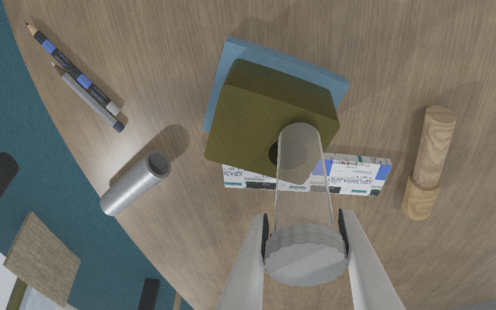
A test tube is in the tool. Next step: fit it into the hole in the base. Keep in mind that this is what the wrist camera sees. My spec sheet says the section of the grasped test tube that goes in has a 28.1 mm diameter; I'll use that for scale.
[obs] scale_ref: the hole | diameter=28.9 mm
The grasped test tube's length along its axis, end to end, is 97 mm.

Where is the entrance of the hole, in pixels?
(288, 154)

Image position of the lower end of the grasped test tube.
(299, 139)

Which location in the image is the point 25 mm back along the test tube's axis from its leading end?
(300, 162)

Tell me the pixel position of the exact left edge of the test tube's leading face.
(280, 140)

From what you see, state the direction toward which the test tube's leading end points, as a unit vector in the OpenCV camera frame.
[0.02, -0.70, 0.71]

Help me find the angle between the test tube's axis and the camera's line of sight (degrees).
32

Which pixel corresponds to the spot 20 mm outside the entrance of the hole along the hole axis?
(288, 173)

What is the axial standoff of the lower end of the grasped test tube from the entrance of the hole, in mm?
5.0

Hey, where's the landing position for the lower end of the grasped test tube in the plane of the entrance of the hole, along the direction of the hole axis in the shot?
(299, 135)

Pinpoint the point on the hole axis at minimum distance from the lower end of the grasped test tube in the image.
(288, 159)

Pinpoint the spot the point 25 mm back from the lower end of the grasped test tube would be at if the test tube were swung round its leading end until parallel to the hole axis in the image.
(300, 164)

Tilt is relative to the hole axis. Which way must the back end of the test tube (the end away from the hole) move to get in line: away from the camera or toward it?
Away from the camera

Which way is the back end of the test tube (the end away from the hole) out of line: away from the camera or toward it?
Toward it

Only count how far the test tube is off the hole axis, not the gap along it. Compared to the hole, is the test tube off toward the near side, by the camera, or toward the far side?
Toward the near side, 16.8 mm.

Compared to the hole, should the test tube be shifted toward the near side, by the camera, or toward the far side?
Toward the far side, 16.8 mm.

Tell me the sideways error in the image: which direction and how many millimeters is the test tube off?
Right, 8.1 mm

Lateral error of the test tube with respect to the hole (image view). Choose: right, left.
Right
